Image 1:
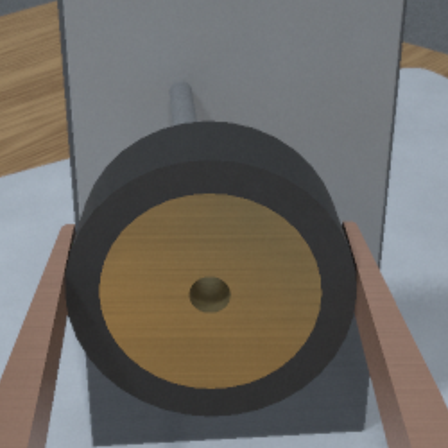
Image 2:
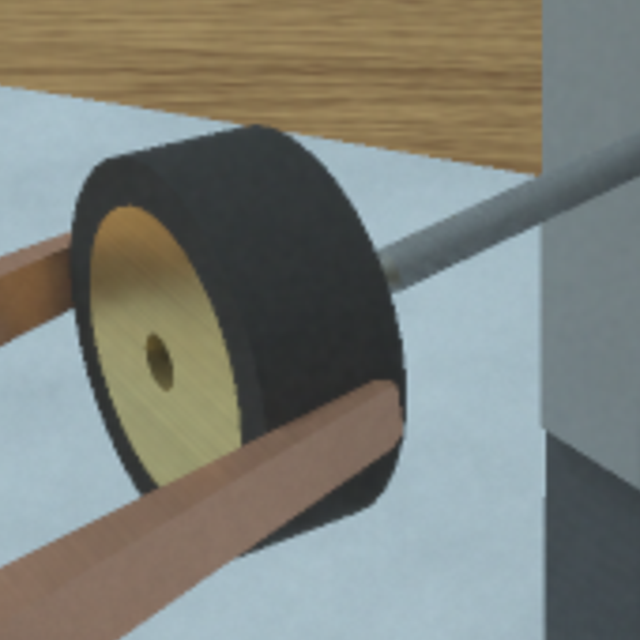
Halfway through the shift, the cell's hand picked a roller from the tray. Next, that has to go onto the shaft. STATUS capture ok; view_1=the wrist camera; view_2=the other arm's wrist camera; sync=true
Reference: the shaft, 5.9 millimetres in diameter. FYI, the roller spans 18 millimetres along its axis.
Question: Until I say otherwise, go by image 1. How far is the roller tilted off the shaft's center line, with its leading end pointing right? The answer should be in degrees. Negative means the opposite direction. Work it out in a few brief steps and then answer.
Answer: Leading end at (208, 240)
10 mm back along its center line: (209, 268)
If it were straight, that would be at (214, 274)
The difference has a component of 3.8 px left
At about 5.76 px/mm, that's 3.8 / 5.76 = 0.7 mm
Its rear end leans asin(0.7 / 10) = 4° that way, so its leading end points right
Answer: +4
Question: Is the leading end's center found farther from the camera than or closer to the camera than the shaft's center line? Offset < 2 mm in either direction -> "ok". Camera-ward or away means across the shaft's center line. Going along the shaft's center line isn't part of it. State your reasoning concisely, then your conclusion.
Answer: Image 1: leading end at (208, 240), shaft at (195, 202)
Image 2: leading end at (294, 321), shaft at (377, 275)
Let g be the gap along the axis, d the offset away from image 1's camera, and s the offset to the right in image 1
s ≈ 1.4 mm
In image 1 it looks 7.3 mm out along the axis: 0.54 g + 0.84 d - 0.01 s = 7.3
In image 2 it looks 11.2 mm out along the axis: 0.86 g + 0.27 d - 0.44 s = 11.2
Solving: g = 13.8 mm, d = -0.2 mm
Answer: ok
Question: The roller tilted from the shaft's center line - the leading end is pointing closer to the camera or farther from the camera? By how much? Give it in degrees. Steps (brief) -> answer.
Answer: Leading end at (208, 240)
10 mm back along its center line: (209, 268)
If it were straight, that would be at (214, 274)
The difference has a component of 5.7 px closer to the camera
At about 4.72 px/mm, that's 5.7 / 4.72 = 1.2 mm
Its rear end leans asin(1.2 / 10) = 7° that way, so its leading end points farther from the camera
Answer: 7° farther
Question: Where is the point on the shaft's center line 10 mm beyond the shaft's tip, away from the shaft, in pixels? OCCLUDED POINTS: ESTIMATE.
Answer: (199, 230)
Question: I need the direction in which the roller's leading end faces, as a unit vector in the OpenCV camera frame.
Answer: [0.03, -0.29, 0.96]
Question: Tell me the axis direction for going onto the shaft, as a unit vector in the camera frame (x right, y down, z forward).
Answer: [-0.06, -0.39, 0.92]
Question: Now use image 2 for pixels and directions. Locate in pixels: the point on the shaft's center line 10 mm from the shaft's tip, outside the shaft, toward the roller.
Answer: (313, 306)
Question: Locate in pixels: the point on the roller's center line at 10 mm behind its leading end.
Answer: (222, 343)
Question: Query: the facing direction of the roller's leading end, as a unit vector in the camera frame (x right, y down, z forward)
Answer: [0.75, -0.27, 0.60]
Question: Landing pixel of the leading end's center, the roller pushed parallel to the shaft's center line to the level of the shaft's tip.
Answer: (384, 277)
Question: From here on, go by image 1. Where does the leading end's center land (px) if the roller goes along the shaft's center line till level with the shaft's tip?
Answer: (202, 200)
